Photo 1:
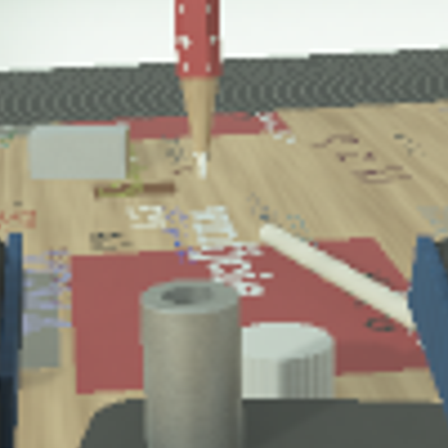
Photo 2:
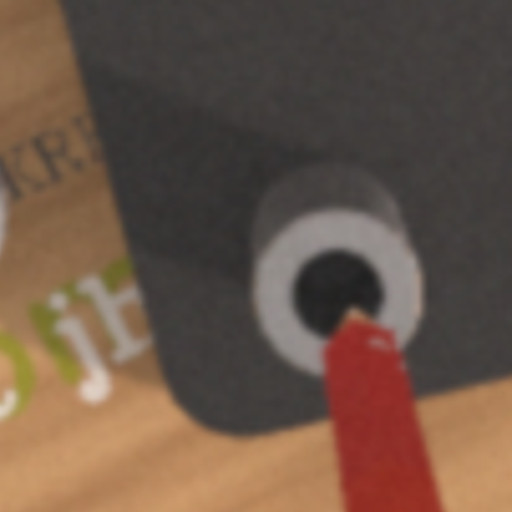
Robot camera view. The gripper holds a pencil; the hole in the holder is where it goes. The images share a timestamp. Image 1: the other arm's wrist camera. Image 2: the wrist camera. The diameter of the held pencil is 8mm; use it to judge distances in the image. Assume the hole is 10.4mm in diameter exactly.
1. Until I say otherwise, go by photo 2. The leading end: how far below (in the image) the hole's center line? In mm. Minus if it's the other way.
-3.5
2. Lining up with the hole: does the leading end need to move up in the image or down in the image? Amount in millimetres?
Down, 3.5 mm
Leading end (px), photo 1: (202, 177)
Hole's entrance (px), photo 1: (190, 294)
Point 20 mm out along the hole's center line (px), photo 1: (186, 190)
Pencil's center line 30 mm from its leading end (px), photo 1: (197, 11)
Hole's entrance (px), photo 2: (337, 295)
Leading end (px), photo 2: (353, 312)
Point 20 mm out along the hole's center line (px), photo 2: (346, 340)
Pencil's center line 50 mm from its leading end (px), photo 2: (384, 462)
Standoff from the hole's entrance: 23.0 mm
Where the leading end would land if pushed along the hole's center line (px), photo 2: (343, 263)
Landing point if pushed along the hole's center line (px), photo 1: (206, 297)
